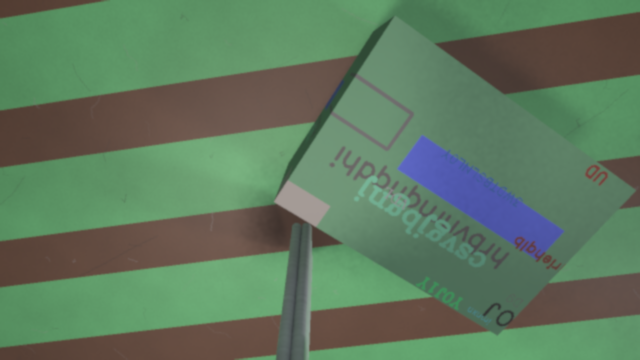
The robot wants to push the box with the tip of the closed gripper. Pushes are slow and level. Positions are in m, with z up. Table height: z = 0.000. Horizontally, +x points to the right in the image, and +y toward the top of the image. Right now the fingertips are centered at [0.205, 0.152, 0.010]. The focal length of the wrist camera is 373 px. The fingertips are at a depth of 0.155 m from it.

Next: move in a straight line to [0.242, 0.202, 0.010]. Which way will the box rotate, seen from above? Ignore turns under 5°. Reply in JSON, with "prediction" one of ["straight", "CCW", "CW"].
{"prediction": "CW"}

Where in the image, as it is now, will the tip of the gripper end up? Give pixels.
[399, 123]

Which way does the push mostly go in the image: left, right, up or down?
up
